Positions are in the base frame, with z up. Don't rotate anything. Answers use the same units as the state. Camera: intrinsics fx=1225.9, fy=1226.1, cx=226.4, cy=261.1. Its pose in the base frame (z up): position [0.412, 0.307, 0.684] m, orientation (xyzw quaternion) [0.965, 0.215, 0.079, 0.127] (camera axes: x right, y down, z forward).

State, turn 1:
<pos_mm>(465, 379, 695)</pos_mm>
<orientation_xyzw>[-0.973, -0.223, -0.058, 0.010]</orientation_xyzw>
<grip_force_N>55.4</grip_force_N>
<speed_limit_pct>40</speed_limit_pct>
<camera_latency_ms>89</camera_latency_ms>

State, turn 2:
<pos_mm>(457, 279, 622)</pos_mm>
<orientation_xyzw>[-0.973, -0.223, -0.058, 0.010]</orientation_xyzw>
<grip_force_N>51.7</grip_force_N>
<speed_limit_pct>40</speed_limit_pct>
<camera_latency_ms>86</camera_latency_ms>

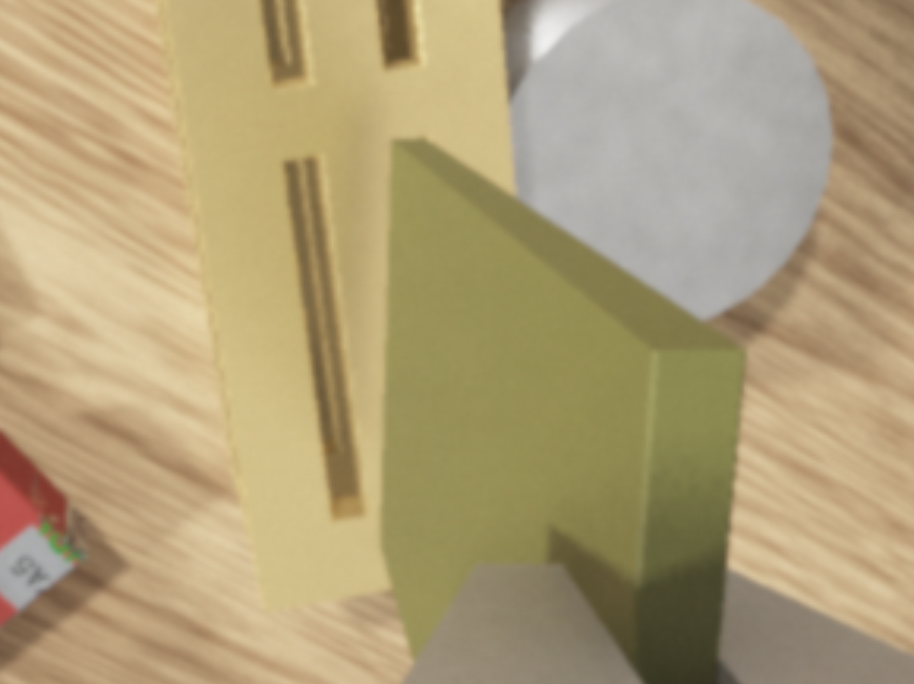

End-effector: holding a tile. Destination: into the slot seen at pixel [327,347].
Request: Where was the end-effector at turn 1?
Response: (465, 379, 695)

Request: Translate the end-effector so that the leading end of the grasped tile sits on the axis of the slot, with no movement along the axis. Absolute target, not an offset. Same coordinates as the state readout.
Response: (453, 272, 622)

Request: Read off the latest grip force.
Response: 51.7 N

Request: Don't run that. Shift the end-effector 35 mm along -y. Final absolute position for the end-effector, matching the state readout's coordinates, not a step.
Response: (457, 244, 622)
